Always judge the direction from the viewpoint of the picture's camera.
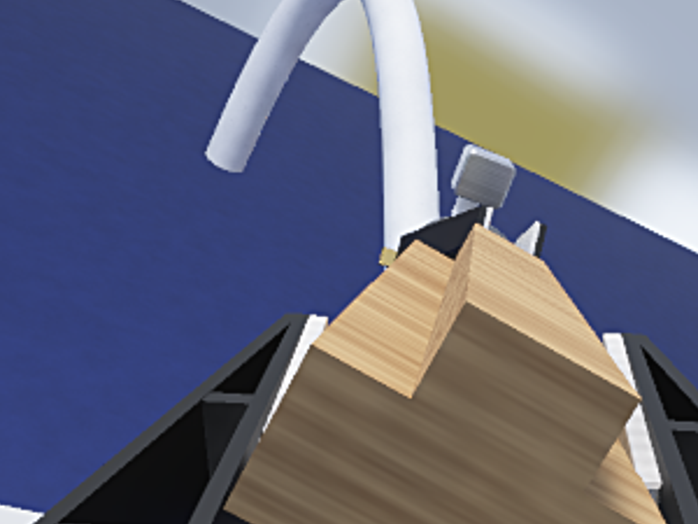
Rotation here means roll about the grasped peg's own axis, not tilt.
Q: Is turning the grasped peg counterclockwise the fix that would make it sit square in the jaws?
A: Yes
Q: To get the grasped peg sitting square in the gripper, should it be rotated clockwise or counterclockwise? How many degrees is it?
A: 26° counterclockwise
